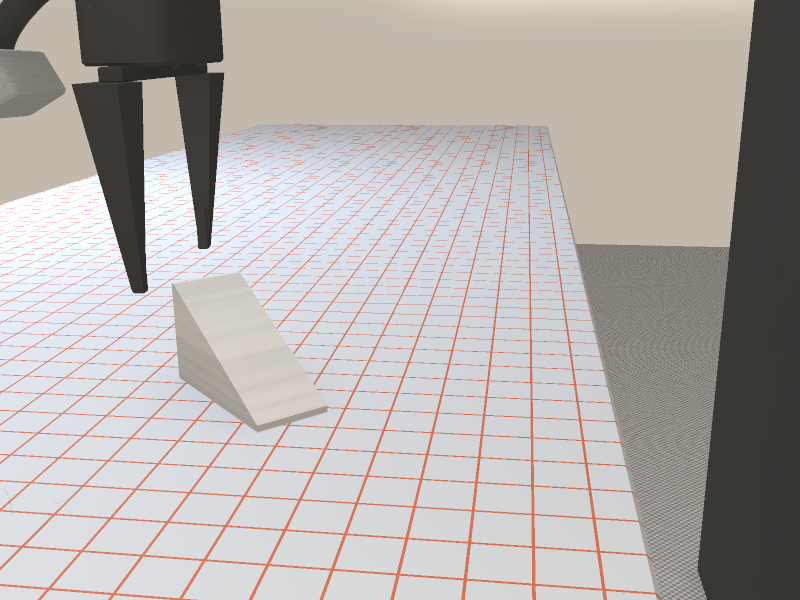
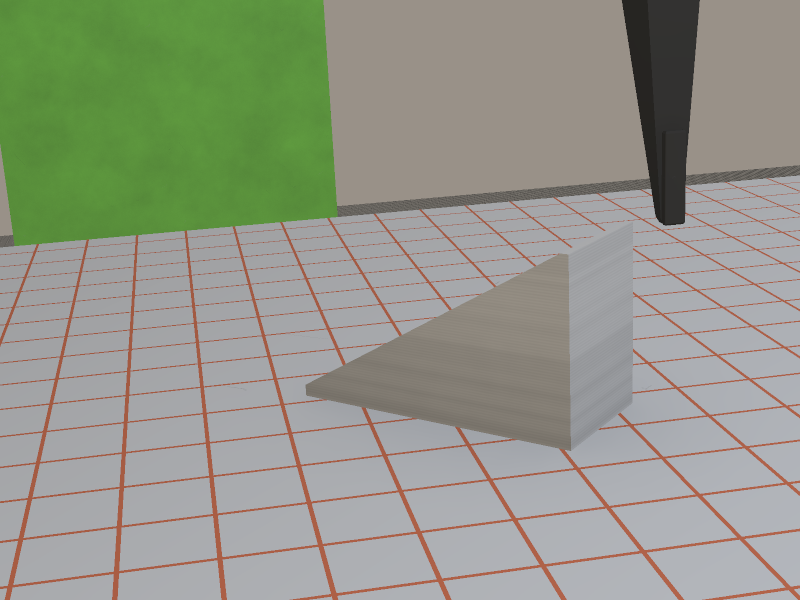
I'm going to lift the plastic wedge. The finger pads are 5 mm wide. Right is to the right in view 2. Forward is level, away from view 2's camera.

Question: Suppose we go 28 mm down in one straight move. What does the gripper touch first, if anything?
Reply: Nothing
